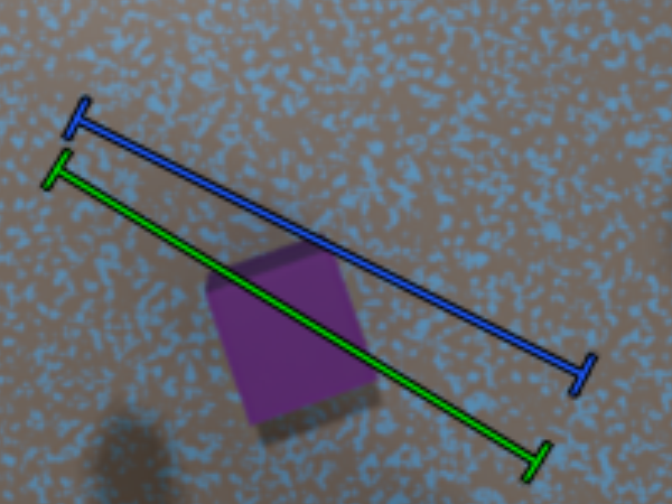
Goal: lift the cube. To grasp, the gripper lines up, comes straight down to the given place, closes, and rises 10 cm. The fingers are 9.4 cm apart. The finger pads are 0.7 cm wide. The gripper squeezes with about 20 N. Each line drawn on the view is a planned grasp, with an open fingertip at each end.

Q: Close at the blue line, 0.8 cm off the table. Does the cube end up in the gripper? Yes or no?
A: No
